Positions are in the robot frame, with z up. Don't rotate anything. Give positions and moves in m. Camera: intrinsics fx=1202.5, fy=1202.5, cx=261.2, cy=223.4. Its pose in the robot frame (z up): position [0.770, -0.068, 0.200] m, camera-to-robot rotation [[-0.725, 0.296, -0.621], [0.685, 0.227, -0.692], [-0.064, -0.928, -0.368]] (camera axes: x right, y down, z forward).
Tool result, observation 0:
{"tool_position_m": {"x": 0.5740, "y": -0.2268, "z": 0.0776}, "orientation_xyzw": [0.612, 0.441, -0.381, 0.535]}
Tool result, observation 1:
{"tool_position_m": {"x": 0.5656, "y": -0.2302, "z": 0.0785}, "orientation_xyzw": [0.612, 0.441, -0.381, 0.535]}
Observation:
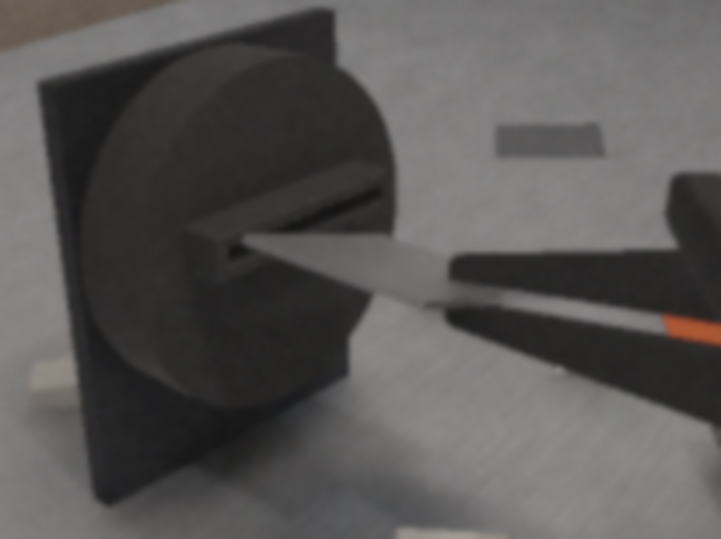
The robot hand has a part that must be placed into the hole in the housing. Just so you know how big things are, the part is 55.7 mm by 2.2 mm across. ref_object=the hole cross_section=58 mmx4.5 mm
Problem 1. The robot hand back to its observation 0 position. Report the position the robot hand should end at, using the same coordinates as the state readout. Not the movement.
{"x": 0.5740, "y": -0.2268, "z": 0.0776}
